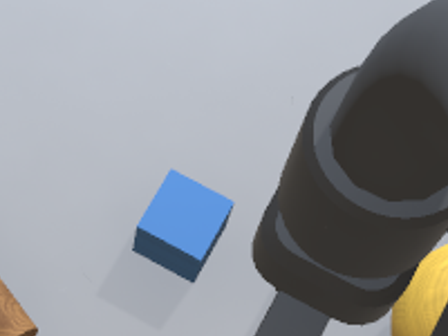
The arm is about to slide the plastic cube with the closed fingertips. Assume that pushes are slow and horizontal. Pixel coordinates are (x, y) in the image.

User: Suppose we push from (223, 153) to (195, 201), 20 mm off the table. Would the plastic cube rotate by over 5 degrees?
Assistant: No
